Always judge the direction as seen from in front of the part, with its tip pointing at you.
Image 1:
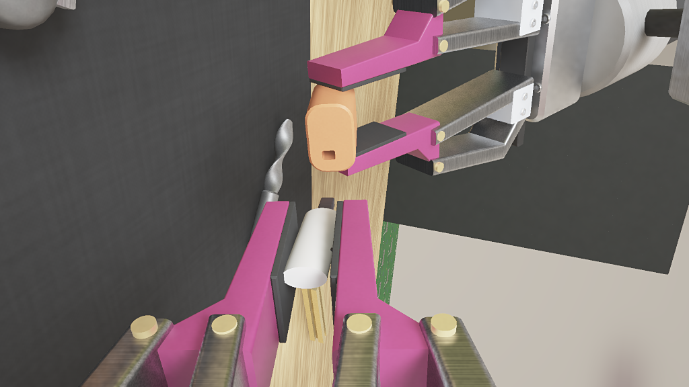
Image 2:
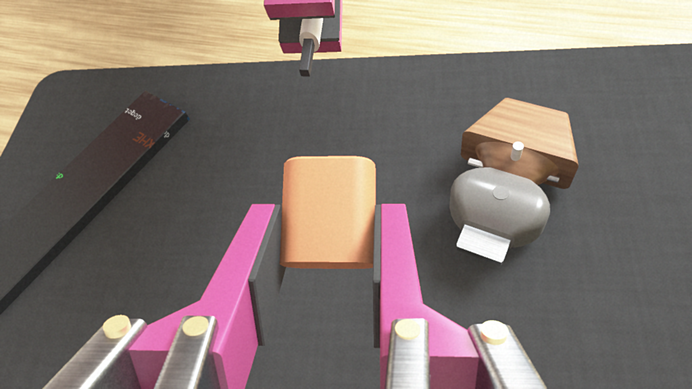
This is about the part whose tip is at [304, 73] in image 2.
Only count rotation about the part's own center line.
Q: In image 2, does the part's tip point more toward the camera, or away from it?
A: Toward
